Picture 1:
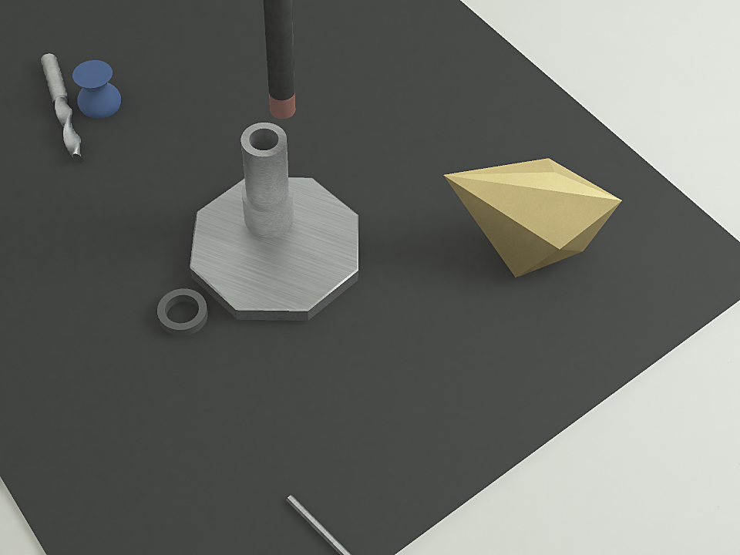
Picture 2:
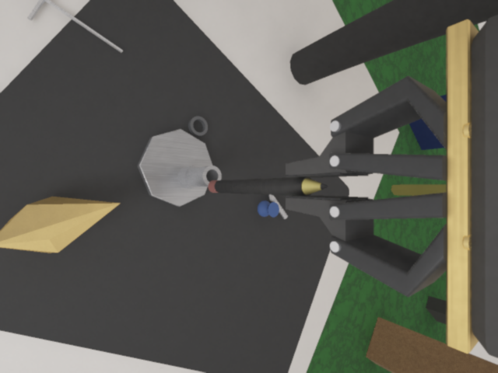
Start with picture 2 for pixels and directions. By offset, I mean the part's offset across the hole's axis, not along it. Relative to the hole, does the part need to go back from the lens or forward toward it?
Back from the lens, 5.2 mm.
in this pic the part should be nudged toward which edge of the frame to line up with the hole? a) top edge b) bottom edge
a
